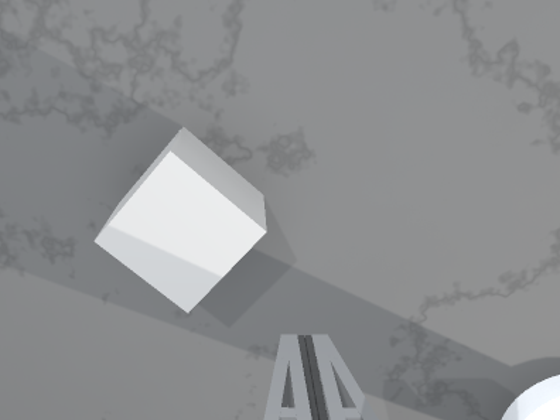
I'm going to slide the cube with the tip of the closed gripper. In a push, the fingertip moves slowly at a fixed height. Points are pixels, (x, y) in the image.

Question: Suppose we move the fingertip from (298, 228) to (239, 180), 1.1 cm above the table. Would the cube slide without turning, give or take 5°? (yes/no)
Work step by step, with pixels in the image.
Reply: In the image, it goes mostly left.
The center of mass is at (185, 216). Projected to the push's height, it's at (188, 205).
The push's line passes above the center of mass.
Pushing left, above the center of mass, turns it counterclockwise.
Answer: no
